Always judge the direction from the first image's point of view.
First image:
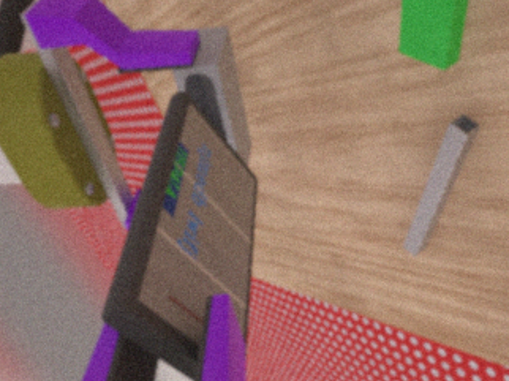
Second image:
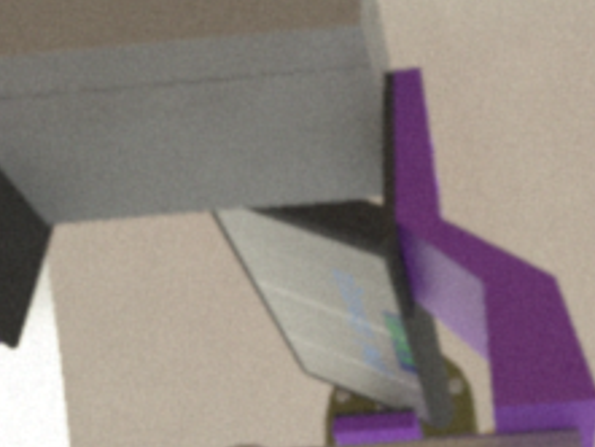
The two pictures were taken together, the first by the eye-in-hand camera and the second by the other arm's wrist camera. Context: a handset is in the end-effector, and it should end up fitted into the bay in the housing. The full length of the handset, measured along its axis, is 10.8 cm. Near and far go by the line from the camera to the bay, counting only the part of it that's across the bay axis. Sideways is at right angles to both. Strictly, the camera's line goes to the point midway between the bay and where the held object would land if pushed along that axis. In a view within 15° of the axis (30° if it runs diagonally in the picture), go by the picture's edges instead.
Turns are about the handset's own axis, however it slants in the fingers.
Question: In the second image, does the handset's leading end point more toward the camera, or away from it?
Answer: toward

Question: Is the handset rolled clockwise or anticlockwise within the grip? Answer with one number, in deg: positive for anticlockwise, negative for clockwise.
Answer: 26

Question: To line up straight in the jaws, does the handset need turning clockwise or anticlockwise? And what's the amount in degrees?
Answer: clockwise, 26°
